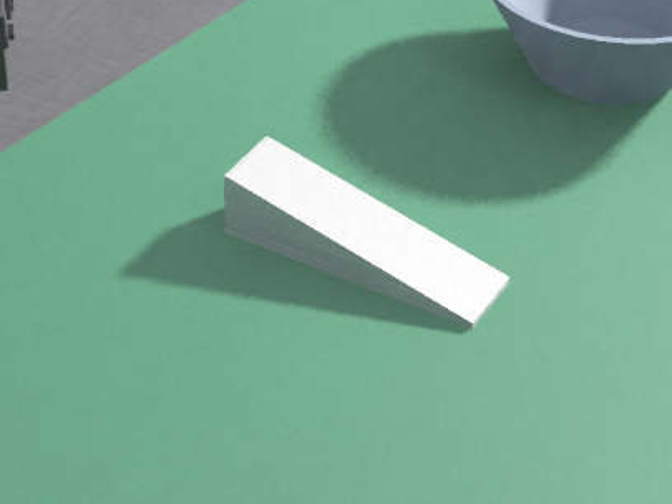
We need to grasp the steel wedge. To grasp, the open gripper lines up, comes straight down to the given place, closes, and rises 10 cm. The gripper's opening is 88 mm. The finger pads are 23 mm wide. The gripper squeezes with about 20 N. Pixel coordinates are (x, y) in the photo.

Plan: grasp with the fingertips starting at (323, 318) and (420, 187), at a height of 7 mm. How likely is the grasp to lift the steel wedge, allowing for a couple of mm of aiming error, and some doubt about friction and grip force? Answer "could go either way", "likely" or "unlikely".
likely
